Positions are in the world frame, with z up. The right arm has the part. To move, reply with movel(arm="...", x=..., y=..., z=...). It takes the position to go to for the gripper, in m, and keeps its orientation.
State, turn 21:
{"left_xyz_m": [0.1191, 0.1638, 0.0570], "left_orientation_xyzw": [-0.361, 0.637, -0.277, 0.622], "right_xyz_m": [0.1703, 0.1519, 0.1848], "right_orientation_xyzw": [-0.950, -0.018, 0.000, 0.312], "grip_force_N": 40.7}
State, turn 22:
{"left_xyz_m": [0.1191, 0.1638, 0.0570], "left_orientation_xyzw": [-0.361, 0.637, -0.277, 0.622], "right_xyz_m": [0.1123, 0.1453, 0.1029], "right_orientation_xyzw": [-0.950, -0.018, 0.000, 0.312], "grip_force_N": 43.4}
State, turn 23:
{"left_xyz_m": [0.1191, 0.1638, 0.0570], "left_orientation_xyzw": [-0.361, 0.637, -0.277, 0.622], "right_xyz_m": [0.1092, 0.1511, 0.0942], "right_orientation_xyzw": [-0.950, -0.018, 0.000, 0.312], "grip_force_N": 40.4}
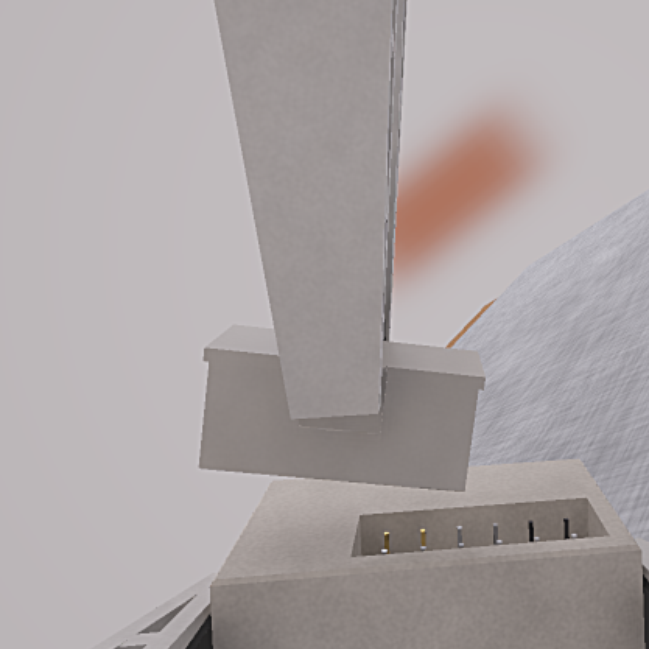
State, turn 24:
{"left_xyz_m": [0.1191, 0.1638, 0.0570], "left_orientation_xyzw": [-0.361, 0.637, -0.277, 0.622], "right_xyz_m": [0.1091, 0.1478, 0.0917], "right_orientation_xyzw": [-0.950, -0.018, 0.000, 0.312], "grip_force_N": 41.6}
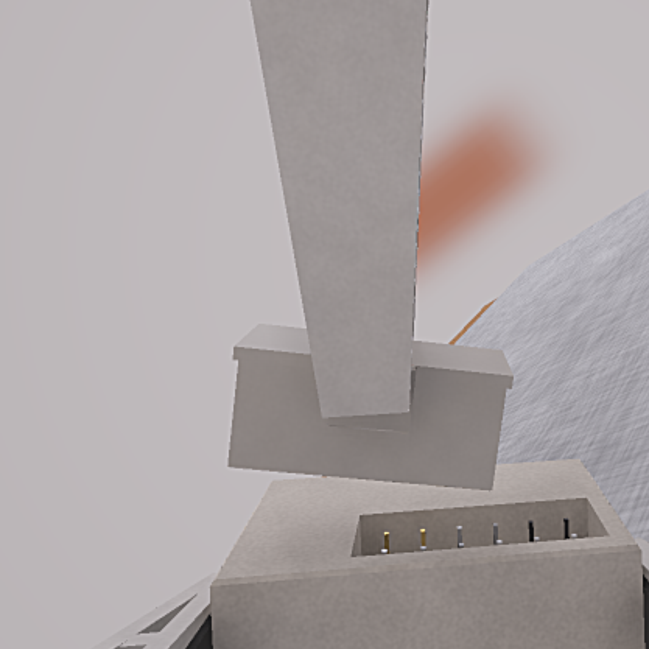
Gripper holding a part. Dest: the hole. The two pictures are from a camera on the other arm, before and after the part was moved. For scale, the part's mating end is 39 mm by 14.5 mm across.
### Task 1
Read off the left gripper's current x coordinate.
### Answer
0.1191 m
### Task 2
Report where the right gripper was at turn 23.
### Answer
[0.1092, 0.1511, 0.0942]
